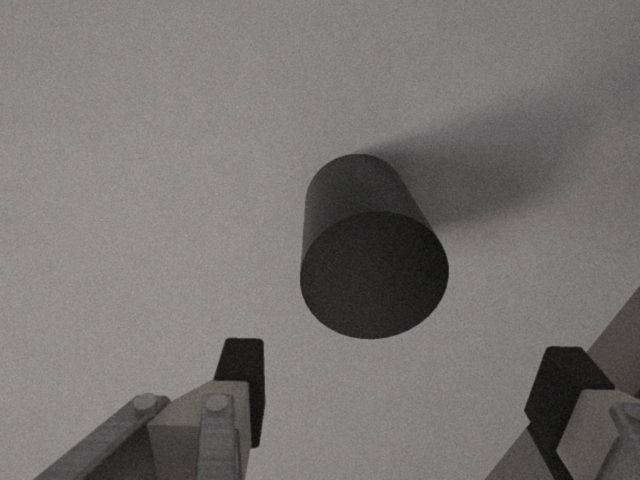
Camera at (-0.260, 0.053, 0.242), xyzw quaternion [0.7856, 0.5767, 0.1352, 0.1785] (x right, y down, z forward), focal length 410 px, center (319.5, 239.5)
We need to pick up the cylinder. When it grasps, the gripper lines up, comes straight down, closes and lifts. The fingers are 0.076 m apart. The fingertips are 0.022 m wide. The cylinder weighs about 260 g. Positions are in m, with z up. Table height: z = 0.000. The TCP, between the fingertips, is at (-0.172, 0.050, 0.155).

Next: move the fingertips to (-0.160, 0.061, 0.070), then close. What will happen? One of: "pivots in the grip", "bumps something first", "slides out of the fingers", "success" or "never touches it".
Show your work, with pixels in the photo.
Open fingertips: (315, 255) and (473, 260)
Their height above the table: 0.070 m
Way in: a finger hits the cylinder at (311, 302).
Answer: bumps something first

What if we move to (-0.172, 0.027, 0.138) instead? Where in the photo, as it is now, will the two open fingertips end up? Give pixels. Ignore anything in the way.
(202, 353) and (436, 359)

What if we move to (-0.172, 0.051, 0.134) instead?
(273, 326) and (505, 333)

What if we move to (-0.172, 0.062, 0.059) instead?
(310, 223) and (465, 228)

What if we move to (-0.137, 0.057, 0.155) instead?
(326, 448) and (565, 453)
